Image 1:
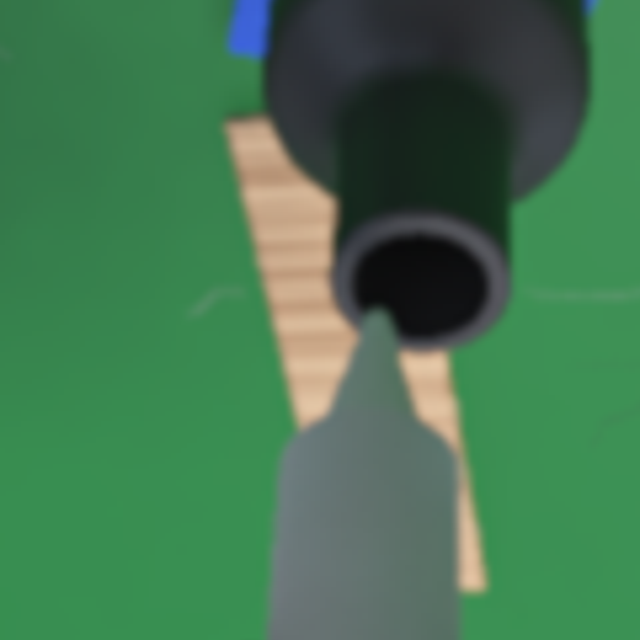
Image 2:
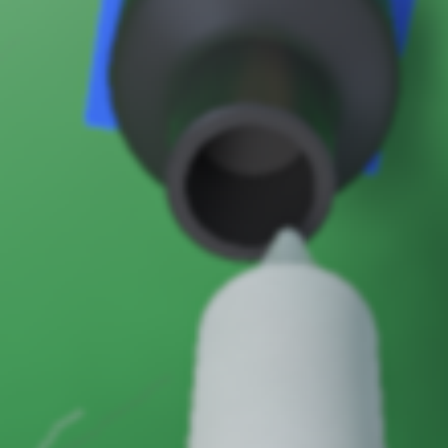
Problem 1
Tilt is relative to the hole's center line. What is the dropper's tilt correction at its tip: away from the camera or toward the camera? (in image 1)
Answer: The tip needs 2° toward the camera.

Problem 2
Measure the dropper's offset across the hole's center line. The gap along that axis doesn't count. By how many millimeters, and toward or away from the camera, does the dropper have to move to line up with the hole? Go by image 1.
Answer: 2.0 mm away from the camera.

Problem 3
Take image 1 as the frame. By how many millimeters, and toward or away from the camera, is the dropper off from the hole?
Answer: 2.0 mm toward the camera.

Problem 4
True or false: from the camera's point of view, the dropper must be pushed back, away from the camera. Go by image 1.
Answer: True

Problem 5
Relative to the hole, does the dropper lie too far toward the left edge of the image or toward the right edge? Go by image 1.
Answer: It lies too far toward the left edge.

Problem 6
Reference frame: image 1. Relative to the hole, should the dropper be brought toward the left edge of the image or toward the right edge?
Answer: It should be brought toward the right edge.

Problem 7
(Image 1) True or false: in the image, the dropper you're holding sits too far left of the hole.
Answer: True
